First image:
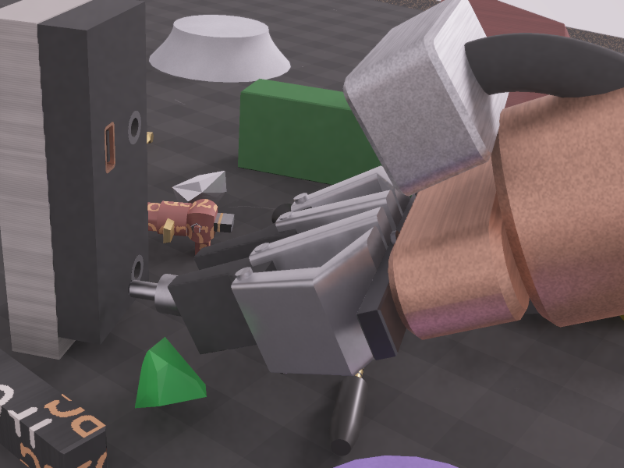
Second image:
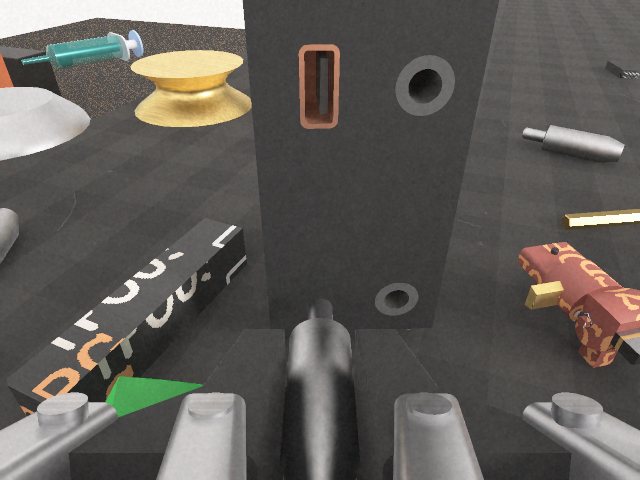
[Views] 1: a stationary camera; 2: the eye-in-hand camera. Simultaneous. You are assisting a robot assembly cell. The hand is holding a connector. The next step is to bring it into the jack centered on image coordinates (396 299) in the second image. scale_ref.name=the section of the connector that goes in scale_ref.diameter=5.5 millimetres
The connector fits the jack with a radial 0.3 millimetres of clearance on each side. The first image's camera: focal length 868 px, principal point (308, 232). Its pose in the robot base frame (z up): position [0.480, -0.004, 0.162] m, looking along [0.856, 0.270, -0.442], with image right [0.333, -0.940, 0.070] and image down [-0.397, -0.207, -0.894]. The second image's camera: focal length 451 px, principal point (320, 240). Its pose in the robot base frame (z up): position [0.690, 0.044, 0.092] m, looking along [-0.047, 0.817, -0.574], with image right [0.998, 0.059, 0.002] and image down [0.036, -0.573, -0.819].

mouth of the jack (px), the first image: (137, 270)
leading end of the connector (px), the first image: (130, 288)
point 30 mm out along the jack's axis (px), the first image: (223, 284)
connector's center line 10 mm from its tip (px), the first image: (160, 292)
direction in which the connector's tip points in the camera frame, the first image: [-0.96, -0.13, 0.24]
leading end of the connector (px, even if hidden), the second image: (319, 305)
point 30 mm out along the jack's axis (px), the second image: (430, 409)
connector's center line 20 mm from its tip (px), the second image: (319, 376)
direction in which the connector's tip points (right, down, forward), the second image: [0.00, -0.53, 0.85]
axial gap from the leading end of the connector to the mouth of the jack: 6 mm
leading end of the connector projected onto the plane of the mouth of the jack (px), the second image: (318, 289)
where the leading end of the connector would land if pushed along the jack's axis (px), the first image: (114, 285)
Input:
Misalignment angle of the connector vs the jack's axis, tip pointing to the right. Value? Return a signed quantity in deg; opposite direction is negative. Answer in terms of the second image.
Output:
3.4
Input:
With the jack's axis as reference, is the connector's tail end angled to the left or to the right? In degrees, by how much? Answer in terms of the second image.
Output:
3.4° left
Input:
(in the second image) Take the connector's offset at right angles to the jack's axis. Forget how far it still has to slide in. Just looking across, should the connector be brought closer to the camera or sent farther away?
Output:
farther away
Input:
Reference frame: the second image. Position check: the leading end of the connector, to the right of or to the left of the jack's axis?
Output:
left
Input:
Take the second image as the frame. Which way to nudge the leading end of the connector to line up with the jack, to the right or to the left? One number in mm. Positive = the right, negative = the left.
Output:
18
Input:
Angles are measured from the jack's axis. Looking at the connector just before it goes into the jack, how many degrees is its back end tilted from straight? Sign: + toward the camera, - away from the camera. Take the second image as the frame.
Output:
+4.1°
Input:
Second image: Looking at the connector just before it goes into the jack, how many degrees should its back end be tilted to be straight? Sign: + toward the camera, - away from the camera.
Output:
-4.1°
